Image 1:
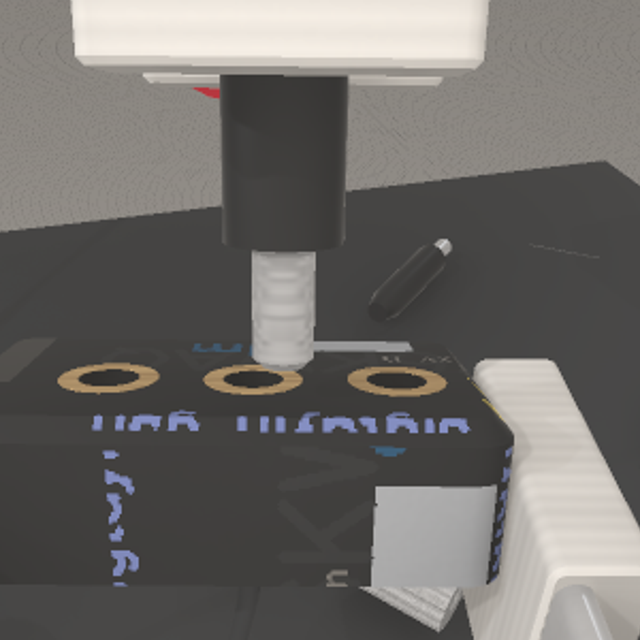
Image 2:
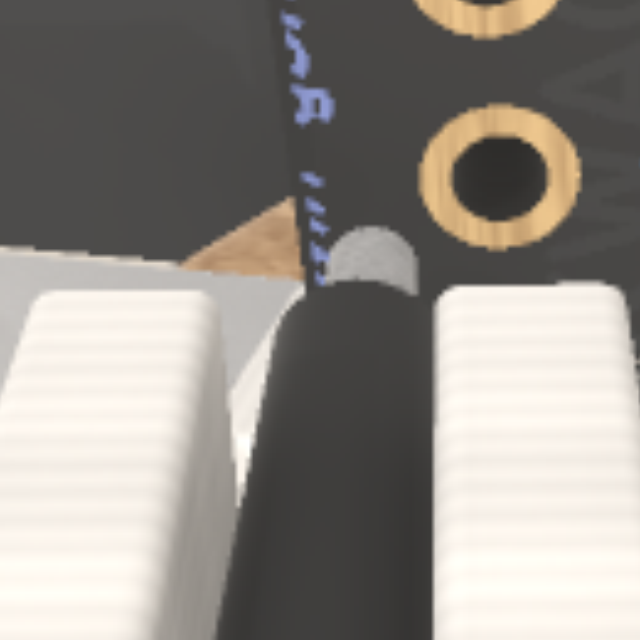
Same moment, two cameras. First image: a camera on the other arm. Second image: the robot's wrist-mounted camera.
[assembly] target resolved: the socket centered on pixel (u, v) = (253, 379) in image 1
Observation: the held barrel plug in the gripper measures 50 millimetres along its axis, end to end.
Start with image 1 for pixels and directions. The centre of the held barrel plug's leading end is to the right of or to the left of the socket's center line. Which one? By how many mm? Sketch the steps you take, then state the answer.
Leading end at [283, 364], socket at [253, 379]
Gap along the axis ≈ 3.9 mm
Pushed straight in, it lands at [282, 405]
Its miss has a component of 29.5 px to the right
Scale that way ≈ 10.3 px/mm
Offset = 29.5 / 10.3 = 2.9 mm
Final answer: 2.9 mm right
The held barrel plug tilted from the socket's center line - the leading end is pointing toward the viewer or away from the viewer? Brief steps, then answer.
If it were straight, the held barrel plug would be seen about 74° from end-on
It's seen about 72° from end-on
Its back end leans 74 - 72 = 2° toward the viewer, so its leading end points away from the viewer
Final answer: Away
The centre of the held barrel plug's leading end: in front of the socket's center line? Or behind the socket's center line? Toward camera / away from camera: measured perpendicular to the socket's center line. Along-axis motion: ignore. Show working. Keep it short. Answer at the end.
Image 1: leading end at [283, 364], socket at [253, 379]
Image 2: leading end at [373, 259], socket at [499, 178]
Let g be the gap along the axis, d the offset away from image 1's camera, and s the offset to the right in image 1
s ≈ 2.9 mm
In image 1 it looks 1.3 mm out along the axis: 0.96 g + 0.29 d - 0.01 s = 1.3
In image 2 it looks -8.1 mm across the axis (right is positive): 1.0 d + 0.03 s = -8.1
Solving: g = 3.9 mm, d = -8.2 mm
Final answer: In front
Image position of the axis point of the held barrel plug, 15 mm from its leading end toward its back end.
[283, 193]
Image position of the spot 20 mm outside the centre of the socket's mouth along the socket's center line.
[252, 173]
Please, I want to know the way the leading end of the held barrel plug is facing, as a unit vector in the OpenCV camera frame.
[-0.01, 0.93, 0.37]
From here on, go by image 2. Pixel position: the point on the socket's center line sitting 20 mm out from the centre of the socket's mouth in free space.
[509, 353]
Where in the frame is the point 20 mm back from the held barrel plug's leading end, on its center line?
[350, 449]
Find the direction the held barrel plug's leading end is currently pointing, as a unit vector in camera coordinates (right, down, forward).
[0.04, -0.56, 0.82]
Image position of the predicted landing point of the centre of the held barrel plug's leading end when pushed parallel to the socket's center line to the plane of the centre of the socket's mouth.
[375, 228]
